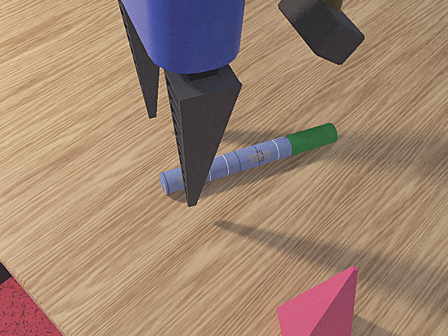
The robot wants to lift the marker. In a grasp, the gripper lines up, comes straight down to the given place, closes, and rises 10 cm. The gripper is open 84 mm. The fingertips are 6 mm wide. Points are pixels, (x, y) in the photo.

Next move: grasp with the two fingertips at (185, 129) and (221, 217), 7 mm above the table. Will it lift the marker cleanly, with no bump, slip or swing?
Yes.
